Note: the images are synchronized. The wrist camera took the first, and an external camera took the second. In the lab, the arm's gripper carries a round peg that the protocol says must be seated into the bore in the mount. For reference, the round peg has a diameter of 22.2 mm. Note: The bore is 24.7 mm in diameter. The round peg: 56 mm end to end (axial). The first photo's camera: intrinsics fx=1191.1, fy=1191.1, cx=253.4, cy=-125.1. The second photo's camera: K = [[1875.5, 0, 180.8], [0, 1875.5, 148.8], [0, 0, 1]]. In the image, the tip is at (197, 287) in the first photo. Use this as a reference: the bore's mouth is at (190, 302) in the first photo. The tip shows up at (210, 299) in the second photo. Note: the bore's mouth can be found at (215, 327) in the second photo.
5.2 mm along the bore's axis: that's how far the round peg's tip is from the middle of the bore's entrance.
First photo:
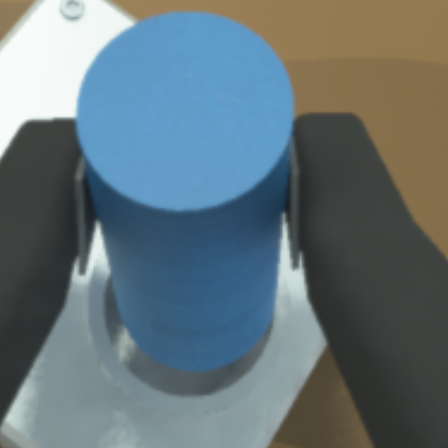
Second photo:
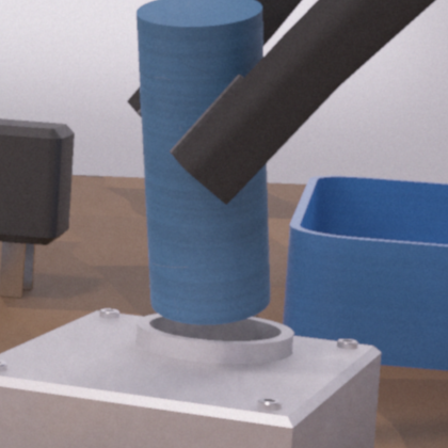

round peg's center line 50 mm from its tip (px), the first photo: (186, 129)
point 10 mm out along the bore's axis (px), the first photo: (203, 291)
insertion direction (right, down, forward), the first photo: [-0.22, 0.46, 0.86]
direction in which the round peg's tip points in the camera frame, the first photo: [-0.02, 0.61, 0.79]
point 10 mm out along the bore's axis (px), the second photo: (218, 274)
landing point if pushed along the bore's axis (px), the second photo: (208, 327)
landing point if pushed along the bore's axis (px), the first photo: (190, 293)

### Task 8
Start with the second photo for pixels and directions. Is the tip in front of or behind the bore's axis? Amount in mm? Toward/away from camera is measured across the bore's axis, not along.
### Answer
0 mm

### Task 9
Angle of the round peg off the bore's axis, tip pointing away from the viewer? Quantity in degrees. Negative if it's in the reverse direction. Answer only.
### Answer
14

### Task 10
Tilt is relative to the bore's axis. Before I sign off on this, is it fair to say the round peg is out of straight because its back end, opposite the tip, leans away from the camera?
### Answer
No
